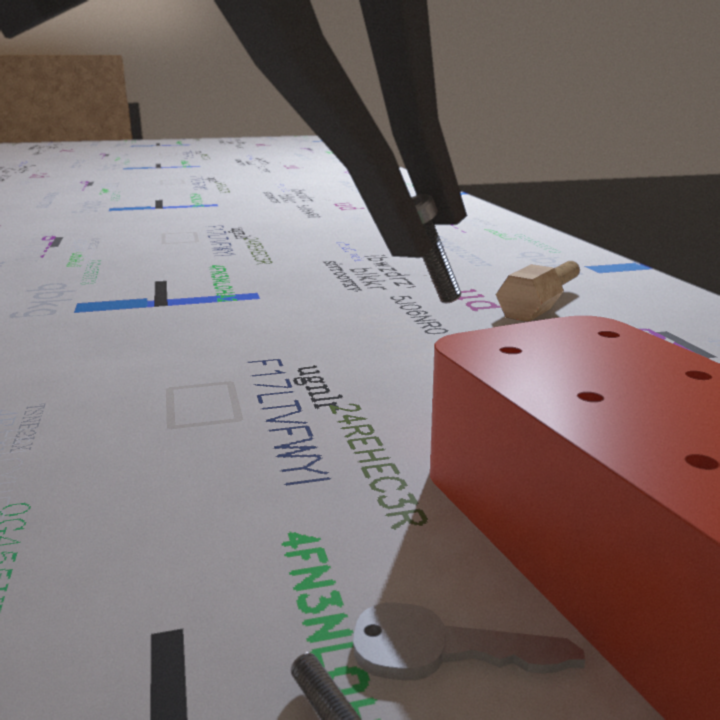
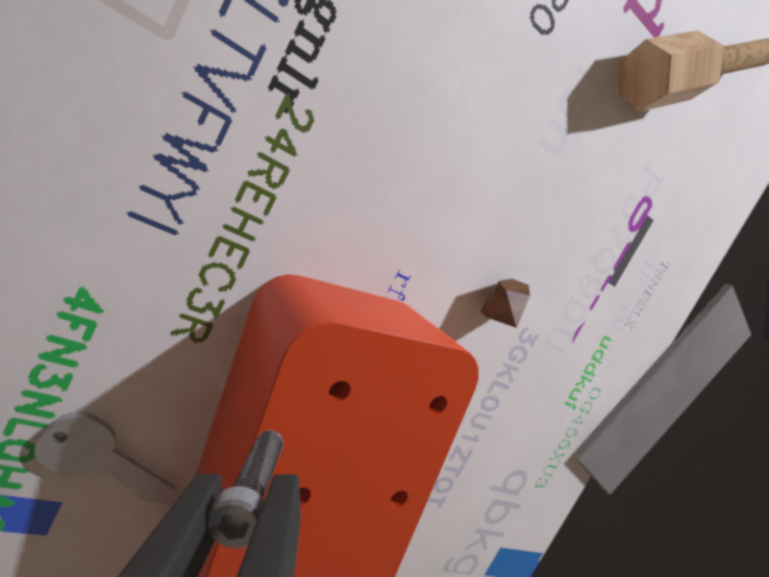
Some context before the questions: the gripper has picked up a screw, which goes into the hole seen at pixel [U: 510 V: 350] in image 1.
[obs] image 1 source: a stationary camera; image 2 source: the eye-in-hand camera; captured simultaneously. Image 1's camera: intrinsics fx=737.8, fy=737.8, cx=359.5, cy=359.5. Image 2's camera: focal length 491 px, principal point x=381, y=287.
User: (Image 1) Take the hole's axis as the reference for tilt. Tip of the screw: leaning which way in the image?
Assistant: Right

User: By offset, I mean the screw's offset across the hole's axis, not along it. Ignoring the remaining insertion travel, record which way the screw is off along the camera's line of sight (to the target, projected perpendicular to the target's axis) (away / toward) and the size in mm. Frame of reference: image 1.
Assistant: Toward, 16 mm

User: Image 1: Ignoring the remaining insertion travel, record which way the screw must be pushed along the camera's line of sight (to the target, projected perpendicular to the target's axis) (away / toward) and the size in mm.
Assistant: Away, 16 mm

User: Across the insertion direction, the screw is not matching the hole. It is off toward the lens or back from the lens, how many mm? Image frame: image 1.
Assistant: Toward the lens, 16 mm.

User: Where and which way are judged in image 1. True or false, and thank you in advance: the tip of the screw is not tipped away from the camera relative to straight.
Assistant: False

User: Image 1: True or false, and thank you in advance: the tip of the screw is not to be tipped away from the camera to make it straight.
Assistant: True

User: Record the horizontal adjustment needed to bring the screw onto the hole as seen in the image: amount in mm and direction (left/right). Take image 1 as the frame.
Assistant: 16 mm right

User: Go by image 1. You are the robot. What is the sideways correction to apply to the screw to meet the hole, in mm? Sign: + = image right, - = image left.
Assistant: +16 mm
